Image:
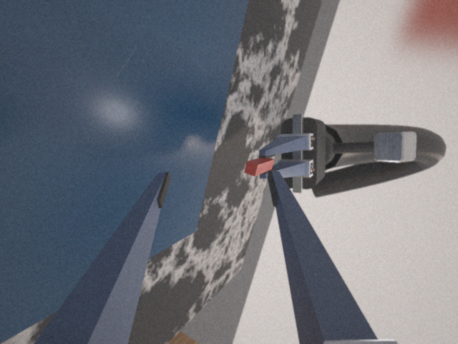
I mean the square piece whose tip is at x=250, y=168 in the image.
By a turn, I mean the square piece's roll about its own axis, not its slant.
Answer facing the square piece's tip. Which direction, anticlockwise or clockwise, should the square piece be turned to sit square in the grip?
Anticlockwise
